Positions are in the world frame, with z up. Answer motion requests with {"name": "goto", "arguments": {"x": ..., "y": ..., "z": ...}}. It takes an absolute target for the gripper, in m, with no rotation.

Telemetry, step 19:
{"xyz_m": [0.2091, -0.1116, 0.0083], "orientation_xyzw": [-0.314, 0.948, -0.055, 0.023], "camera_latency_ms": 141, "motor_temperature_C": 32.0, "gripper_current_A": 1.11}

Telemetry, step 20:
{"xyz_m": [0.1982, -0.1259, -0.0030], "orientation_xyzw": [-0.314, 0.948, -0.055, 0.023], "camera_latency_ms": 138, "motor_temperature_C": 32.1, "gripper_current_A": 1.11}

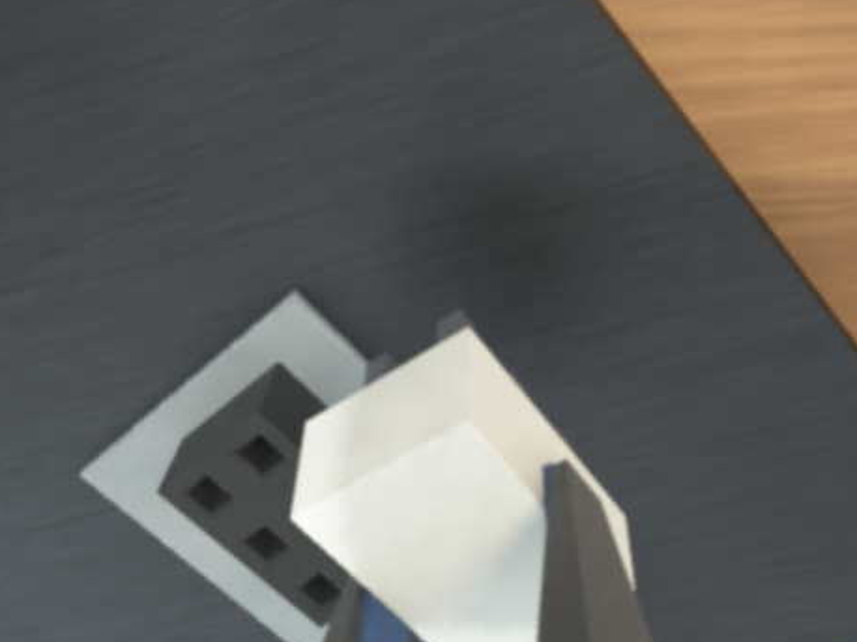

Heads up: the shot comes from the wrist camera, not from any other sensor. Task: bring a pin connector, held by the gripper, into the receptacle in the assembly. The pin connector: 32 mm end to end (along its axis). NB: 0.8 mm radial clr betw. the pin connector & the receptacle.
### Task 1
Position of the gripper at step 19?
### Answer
[0.2091, -0.1116, 0.0083]

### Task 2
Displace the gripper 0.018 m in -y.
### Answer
{"name": "goto", "arguments": {"x": 0.1982, "y": -0.1439, "z": -0.0030}}

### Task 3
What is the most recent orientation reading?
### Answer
[-0.314, 0.948, -0.055, 0.023]
